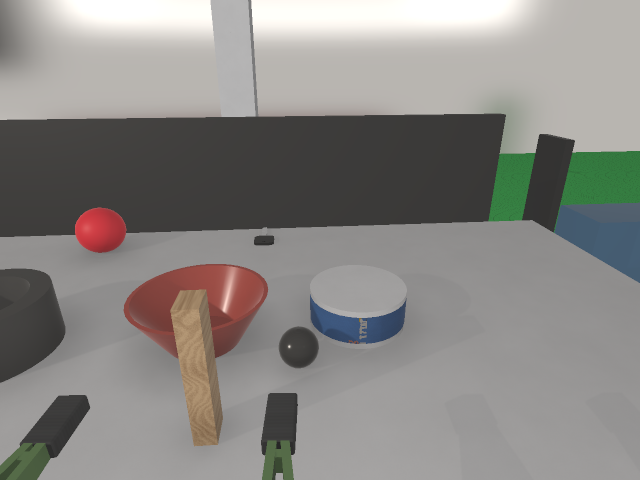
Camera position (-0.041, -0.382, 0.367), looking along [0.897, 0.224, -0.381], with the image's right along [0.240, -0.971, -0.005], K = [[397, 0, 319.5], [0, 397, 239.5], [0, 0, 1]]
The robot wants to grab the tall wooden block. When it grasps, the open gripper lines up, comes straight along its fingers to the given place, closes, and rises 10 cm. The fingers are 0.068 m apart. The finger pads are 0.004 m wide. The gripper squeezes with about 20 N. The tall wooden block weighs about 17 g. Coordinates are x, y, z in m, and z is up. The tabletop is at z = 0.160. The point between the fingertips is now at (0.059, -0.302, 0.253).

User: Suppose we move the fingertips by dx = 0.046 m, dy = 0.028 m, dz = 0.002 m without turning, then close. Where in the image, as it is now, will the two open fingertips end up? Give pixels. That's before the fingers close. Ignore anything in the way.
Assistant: (112, 320) and (249, 319)

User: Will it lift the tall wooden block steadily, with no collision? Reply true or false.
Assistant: false

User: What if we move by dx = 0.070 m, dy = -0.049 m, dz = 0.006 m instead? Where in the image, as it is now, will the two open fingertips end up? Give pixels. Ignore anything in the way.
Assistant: (274, 306) and (408, 305)

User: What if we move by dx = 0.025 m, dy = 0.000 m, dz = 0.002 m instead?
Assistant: (132, 355) and (288, 353)
